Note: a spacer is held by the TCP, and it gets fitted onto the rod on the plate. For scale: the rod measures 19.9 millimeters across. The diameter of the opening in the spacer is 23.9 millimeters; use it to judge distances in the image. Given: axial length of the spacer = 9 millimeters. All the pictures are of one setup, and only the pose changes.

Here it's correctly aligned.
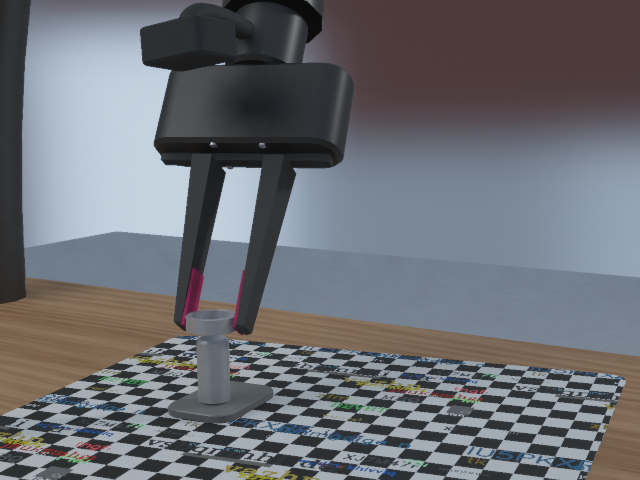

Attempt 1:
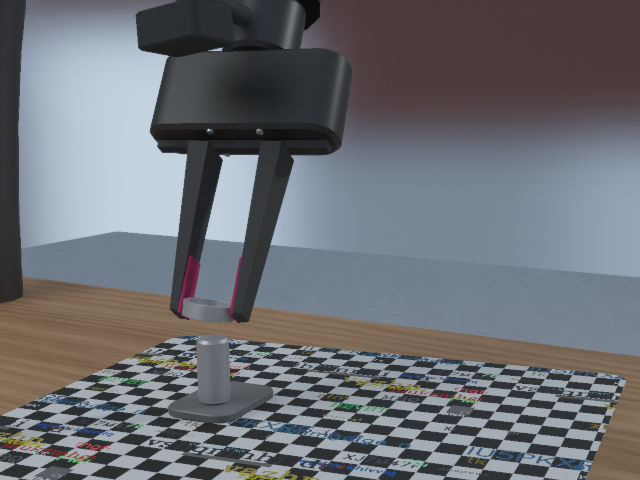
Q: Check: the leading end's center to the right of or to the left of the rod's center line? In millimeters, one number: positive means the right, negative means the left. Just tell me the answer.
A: -2.4

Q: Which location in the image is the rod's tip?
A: (212, 338)

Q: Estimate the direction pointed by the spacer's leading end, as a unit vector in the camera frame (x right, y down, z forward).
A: [-0.14, 0.99, 0.08]

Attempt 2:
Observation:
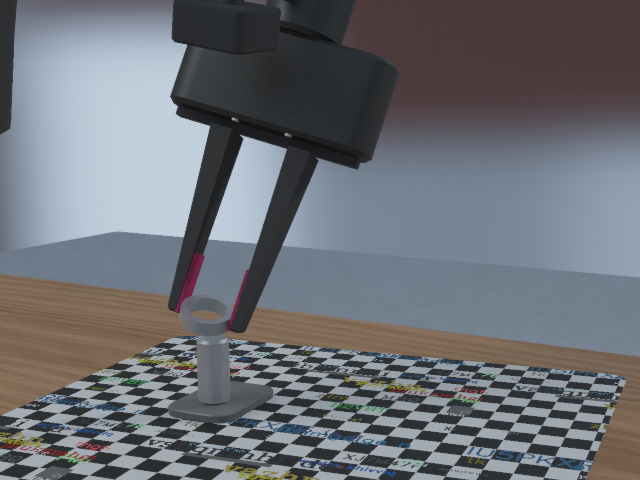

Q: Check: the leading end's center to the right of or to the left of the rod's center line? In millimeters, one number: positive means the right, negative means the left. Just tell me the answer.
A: -3.7

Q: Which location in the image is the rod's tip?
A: (212, 338)

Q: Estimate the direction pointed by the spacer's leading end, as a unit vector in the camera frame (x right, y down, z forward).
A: [-0.16, 0.87, 0.47]
